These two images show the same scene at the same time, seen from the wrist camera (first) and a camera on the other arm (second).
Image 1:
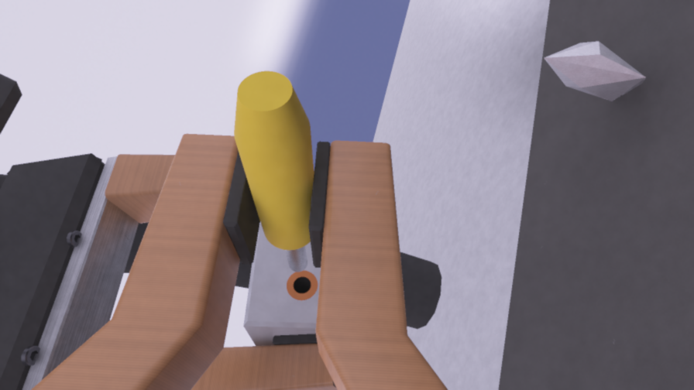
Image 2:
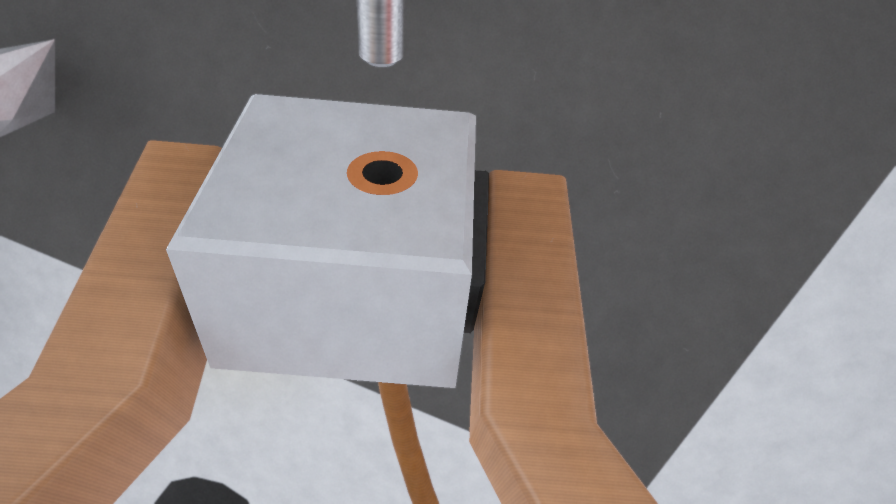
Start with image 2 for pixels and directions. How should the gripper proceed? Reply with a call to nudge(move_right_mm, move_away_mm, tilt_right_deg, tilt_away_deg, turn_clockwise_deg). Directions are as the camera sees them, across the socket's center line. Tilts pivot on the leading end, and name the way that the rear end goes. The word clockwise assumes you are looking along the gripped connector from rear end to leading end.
nudge(0.0, 0.0, 0, 0, 0)
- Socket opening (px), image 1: x=302, y=285
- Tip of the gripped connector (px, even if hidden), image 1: x=298, y=264
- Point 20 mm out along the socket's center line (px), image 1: x=296, y=249
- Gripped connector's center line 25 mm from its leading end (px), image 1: x=287, y=205
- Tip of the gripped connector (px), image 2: x=381, y=59
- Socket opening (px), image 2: x=382, y=172
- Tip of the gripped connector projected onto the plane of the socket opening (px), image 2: x=382, y=172
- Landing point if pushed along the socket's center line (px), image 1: x=301, y=285
